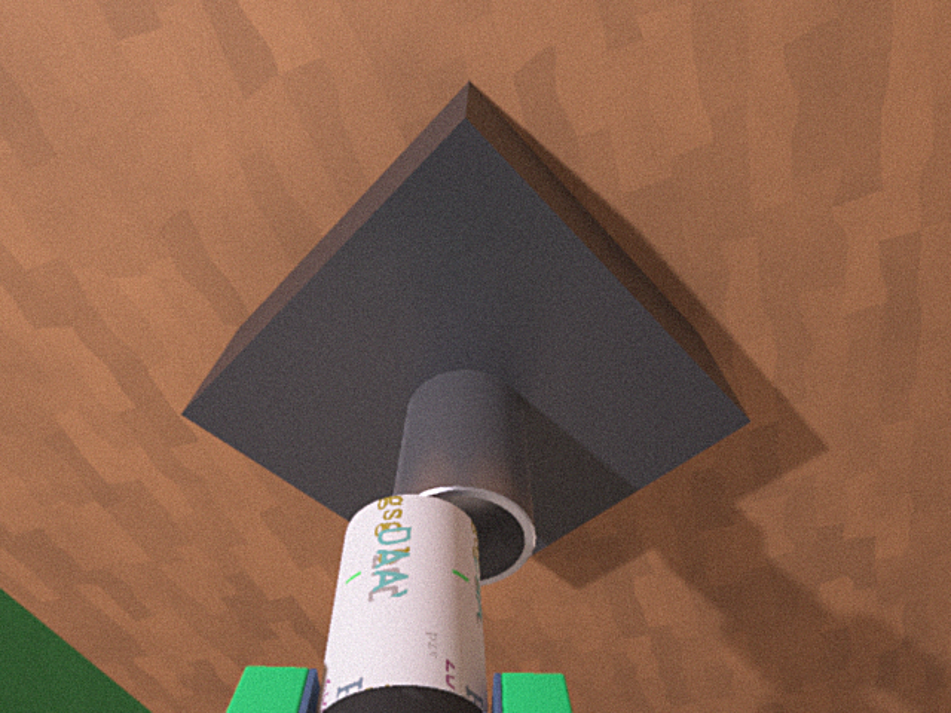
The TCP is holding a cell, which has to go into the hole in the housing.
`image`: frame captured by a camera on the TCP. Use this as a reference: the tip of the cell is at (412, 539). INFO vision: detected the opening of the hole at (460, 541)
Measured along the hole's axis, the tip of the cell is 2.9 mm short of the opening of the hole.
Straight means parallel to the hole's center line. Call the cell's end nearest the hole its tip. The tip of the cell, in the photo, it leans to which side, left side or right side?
left

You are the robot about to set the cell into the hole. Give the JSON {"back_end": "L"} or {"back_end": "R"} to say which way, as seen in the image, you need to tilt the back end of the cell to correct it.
{"back_end": "L"}

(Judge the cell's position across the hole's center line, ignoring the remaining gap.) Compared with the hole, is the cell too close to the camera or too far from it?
Too close

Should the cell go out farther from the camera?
Yes

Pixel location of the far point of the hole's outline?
(456, 582)

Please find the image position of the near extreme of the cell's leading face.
(414, 493)

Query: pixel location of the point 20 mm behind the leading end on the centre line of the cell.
(407, 633)

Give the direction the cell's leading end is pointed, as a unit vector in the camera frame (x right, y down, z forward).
[-0.05, -0.54, 0.84]

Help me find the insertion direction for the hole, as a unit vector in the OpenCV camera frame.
[0.01, -0.54, 0.84]

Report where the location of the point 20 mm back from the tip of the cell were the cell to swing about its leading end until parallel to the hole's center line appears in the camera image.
(400, 633)

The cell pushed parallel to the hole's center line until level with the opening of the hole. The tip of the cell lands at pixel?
(413, 528)

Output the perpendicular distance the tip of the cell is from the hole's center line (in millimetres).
10.3
